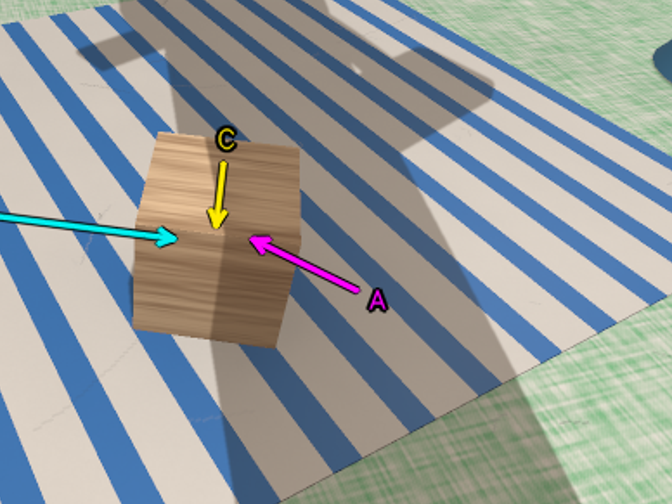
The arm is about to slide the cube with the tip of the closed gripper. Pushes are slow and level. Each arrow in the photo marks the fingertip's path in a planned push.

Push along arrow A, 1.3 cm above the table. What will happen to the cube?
It slides, and turns counterclockwise by about 20° (seen from above).
